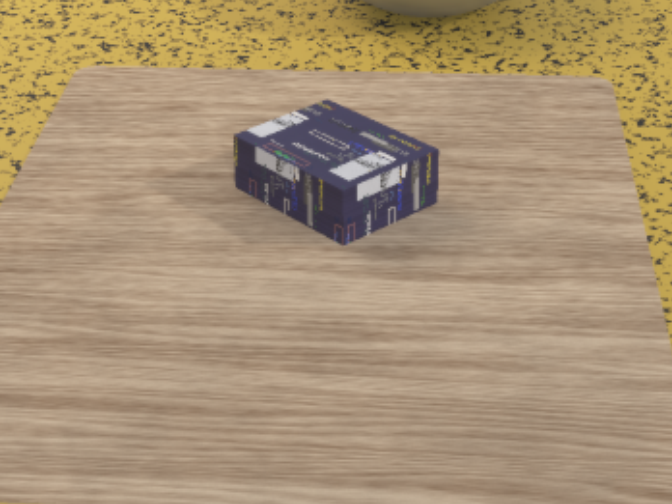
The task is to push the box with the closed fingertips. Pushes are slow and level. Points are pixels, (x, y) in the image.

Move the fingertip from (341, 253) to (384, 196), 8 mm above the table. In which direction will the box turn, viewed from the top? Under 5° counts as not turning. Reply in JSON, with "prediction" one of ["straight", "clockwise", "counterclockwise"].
{"prediction": "counterclockwise"}
